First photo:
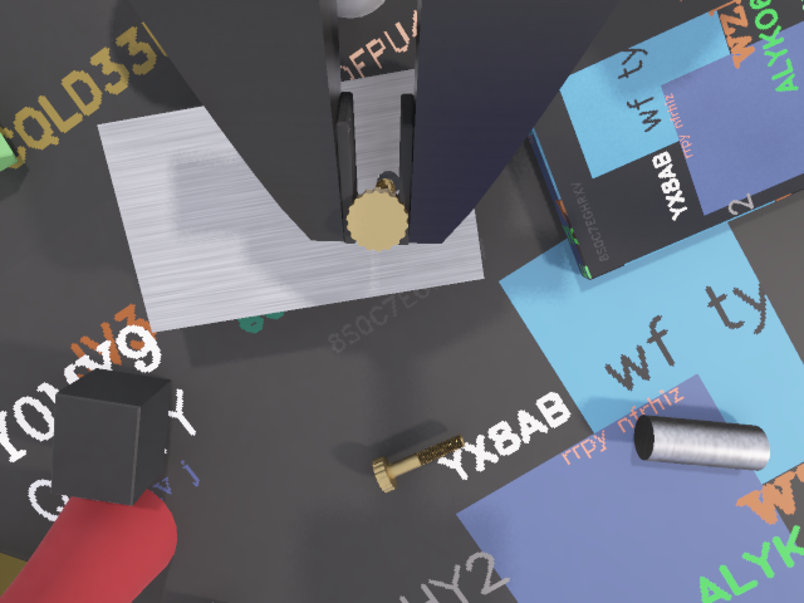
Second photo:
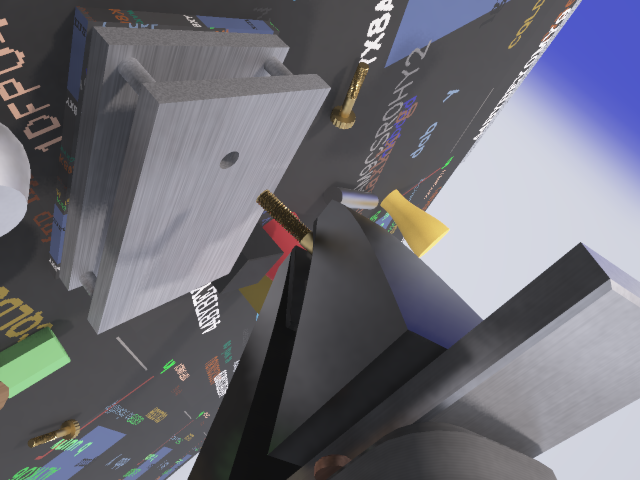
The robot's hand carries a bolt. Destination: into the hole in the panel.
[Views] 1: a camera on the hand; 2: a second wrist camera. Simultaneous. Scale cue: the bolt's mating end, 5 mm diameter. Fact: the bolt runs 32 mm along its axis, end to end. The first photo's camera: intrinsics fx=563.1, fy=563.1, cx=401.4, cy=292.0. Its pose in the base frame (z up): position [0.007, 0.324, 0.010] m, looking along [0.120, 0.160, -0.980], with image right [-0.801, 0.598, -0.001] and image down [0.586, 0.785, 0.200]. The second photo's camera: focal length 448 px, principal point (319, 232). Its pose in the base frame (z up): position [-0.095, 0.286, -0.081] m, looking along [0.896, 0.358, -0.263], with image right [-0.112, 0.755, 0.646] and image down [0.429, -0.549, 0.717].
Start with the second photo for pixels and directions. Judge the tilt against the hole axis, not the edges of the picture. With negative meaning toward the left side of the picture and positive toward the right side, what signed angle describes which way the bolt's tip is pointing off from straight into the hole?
-5°

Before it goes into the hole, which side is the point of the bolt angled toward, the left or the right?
It's angled toward the left.

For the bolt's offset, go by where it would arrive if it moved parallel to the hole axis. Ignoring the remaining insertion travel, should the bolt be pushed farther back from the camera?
No.

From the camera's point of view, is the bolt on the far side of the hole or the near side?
The far side

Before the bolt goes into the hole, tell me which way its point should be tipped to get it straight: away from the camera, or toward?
Away

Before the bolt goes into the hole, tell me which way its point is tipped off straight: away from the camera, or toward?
Toward
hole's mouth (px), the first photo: (388, 183)
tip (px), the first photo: (385, 188)
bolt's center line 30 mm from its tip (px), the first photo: (377, 219)
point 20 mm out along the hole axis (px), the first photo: (386, 183)
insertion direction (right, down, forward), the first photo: [0.00, -0.20, 0.98]
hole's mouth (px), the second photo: (229, 160)
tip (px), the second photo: (261, 195)
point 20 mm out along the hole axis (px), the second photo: (274, 211)
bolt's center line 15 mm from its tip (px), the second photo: (301, 233)
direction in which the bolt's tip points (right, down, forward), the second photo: [-0.72, -0.68, 0.10]
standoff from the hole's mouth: 13.8 mm
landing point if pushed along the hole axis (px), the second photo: (231, 161)
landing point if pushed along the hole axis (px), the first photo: (386, 187)

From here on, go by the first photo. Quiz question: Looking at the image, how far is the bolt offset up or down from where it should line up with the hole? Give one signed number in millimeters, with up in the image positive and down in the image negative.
-1.1 mm

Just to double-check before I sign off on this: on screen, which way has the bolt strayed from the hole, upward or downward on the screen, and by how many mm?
Downward, 1.1 mm
